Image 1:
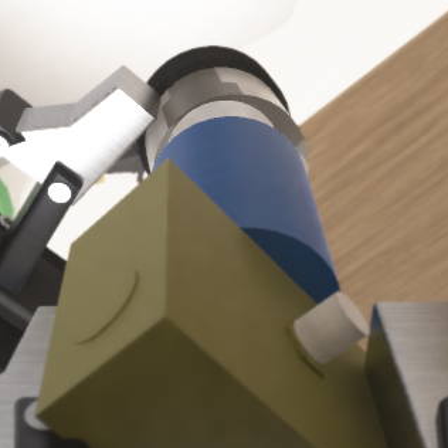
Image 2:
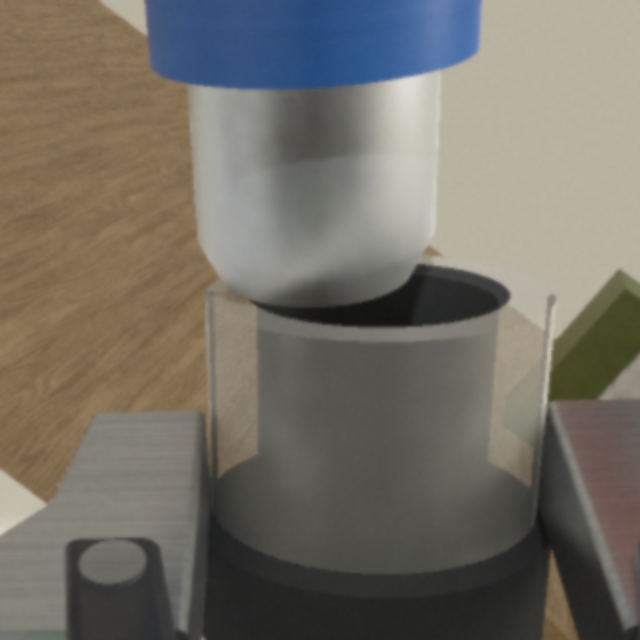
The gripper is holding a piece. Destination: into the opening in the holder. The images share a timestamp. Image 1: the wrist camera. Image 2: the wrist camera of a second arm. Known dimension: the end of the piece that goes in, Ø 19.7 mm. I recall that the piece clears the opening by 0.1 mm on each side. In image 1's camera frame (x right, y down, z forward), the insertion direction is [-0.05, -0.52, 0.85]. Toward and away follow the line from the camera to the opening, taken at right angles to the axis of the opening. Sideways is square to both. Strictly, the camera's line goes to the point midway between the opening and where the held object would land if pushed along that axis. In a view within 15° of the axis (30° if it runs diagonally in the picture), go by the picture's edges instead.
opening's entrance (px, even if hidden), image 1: (230, 172)
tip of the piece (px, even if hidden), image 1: (222, 146)
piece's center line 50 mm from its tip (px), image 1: (239, 303)
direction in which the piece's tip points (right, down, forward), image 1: [0.05, -0.58, 0.81]
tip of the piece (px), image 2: (315, 271)
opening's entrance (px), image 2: (376, 291)
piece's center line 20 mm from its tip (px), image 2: (311, 24)
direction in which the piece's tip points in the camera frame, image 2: [0.07, 0.87, 0.49]
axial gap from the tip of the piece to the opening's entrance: 1.2 mm
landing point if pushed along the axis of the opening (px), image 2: (315, 284)
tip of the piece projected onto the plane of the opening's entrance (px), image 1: (221, 144)
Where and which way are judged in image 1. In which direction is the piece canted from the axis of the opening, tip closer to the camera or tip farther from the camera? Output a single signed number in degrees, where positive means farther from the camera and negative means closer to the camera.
-1
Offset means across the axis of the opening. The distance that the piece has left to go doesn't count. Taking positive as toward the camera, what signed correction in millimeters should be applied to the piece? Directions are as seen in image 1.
-5.6 mm
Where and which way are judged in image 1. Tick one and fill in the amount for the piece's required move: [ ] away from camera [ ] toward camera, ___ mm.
Away from camera, 5.6 mm
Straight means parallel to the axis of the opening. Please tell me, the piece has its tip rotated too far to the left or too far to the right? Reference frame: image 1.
Too far to the right.
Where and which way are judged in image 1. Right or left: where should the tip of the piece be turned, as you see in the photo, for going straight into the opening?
left
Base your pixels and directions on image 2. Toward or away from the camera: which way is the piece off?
Away from the camera
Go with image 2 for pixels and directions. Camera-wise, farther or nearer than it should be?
Farther
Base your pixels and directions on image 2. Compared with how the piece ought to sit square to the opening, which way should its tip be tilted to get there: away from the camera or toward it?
Toward it
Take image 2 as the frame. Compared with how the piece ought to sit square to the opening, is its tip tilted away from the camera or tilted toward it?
Away from the camera
